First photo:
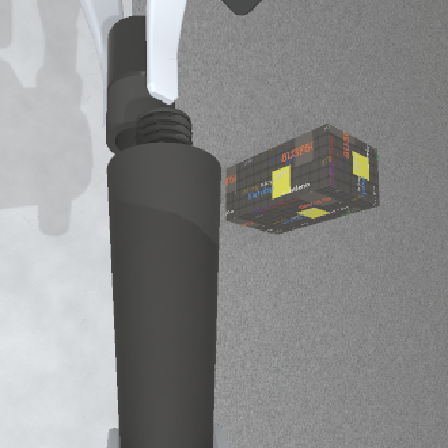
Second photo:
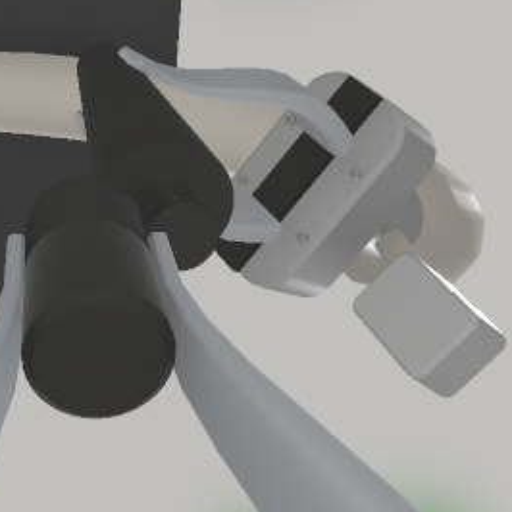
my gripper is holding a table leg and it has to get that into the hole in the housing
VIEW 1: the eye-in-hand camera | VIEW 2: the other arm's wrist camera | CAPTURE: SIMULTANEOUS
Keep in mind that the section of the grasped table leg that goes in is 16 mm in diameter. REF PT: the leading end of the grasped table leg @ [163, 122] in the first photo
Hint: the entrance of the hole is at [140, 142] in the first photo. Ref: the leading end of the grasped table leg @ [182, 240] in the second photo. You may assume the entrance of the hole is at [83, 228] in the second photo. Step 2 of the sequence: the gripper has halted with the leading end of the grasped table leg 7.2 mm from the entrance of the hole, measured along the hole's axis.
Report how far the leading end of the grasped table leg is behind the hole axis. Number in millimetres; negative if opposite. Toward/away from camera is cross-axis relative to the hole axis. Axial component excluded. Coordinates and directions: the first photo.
-20.6
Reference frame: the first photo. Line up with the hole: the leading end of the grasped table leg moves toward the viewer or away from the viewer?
away
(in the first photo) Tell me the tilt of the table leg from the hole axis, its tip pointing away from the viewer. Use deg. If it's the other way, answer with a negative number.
-4
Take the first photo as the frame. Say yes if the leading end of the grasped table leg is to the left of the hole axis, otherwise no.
no
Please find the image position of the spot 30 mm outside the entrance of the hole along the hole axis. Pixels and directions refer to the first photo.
[141, 229]
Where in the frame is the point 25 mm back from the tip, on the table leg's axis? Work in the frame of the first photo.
[164, 206]
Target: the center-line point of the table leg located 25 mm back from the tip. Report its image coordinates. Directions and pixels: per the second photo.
[157, 185]
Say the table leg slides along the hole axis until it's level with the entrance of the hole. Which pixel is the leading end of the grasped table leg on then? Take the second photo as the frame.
[188, 258]
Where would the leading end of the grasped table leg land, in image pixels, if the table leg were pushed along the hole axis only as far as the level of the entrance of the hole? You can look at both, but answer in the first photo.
[163, 99]
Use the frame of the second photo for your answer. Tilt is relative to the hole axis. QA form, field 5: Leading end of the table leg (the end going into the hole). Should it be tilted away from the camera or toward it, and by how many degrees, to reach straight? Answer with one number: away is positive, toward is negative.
-3°
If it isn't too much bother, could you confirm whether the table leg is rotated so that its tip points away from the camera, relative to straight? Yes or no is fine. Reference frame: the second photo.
Yes
